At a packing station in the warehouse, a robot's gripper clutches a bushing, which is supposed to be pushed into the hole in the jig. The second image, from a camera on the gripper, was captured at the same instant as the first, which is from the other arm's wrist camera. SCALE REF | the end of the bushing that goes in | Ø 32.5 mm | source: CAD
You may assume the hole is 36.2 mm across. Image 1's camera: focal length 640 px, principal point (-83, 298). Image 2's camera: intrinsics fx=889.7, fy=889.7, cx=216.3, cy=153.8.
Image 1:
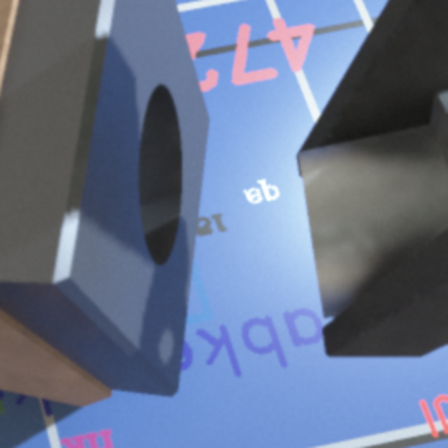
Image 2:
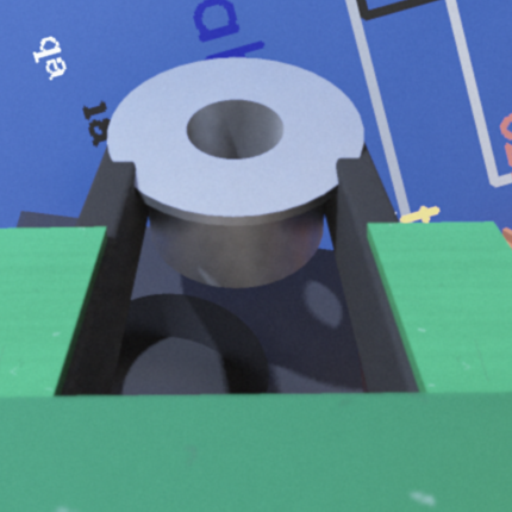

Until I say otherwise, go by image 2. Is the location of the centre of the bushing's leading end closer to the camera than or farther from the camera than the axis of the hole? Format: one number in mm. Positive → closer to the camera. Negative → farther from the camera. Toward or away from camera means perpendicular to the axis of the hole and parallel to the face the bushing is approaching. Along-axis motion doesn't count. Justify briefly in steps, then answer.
Image 2: leading end at (236, 222), hole at (176, 363)
Image 1: leading end at (311, 235), hole at (163, 176)
Let g be the gap along the axis, d the offset away from image 2's camera, and s the offset to the right in image 2
s ≈ 5.9 mm
In image 2 it looks 27.2 mm out along the axis: 0.63 g + 0.78 d - 0.02 s = 27.2
In image 1 it looks 26.9 mm out along the axis: 0.97 g + 0.19 d - 0.13 s = 26.9
Solving: g = 25.7 mm, d = 14.2 mm
Answer: -14.2
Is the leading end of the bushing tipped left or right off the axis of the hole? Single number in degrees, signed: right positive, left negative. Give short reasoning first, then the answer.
Leading end at (236, 222)
20 mm back along its center line: (235, 139)
If it were straight, that would be at (254, 138)
The difference has a component of 18.9 px left
At about 5.76 px/mm, that's 18.9 / 5.76 = 3.3 mm
Its back end leans asin(3.3 / 20) = 9° that way, so its leading end points right
Answer: 9
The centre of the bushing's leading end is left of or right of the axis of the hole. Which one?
Right
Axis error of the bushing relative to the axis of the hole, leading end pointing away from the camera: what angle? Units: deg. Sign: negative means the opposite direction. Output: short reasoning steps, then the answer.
Leading end at (236, 222)
20 mm back along its center line: (235, 139)
If it were straight, that would be at (254, 138)
The difference has a component of 3.4 px closer to the camera
At about 3.4 px/mm, that's 3.4 / 3.4 = 1.0 mm
Its back end leans asin(1.0 / 20) = 3° that way, so its leading end points farther from the camera
Answer: 3
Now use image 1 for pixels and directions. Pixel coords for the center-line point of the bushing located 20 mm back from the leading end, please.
(442, 215)
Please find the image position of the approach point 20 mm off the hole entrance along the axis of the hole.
(275, 169)
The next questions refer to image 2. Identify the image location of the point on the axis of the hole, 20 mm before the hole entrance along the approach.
(189, 292)
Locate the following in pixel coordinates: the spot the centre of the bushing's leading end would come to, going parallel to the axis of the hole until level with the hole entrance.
(216, 314)
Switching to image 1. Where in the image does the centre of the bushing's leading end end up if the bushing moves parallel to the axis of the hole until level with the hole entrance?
(172, 237)
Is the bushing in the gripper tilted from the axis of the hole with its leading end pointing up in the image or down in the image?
Down
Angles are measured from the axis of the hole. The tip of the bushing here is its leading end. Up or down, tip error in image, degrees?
Down 10°
